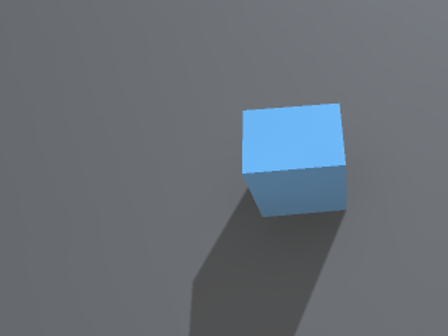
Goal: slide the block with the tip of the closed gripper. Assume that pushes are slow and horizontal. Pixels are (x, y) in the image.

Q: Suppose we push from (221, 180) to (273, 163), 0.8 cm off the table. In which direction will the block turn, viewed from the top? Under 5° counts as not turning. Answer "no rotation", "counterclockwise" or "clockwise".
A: clockwise
